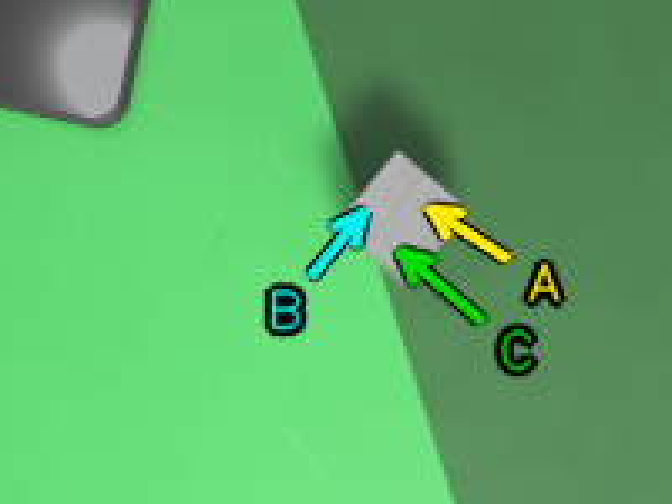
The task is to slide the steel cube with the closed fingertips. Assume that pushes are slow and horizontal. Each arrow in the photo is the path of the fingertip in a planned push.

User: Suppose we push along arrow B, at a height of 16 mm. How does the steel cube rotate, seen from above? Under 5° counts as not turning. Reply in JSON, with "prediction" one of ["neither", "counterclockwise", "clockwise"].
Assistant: {"prediction": "clockwise"}
